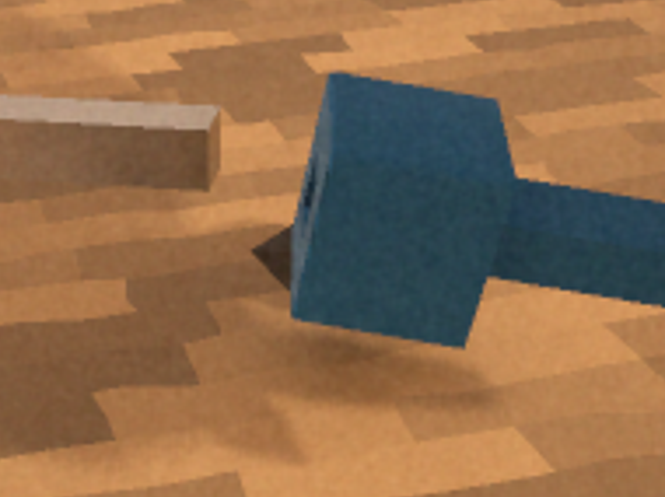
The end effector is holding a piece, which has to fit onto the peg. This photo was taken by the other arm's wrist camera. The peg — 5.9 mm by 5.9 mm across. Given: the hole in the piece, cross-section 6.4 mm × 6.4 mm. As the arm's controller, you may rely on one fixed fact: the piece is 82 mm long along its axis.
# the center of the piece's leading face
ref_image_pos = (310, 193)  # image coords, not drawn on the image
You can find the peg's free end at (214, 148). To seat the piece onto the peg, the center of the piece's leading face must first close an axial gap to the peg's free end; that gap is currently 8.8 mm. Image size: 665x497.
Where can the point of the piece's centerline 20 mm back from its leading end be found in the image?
(531, 231)

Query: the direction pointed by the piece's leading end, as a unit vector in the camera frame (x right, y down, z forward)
[-0.98, -0.17, 0.02]

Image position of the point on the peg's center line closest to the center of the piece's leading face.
(312, 154)

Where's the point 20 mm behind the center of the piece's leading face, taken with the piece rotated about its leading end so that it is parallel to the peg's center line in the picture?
(541, 208)

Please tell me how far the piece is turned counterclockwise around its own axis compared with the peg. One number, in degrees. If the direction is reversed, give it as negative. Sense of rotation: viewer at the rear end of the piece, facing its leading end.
3

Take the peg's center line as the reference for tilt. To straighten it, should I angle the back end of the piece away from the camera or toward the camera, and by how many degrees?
Toward the camera, 12 degrees

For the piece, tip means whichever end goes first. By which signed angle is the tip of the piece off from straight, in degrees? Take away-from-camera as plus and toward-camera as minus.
-12°

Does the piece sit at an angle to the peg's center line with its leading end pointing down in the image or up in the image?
up

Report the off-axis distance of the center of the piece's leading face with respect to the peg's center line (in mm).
3.5
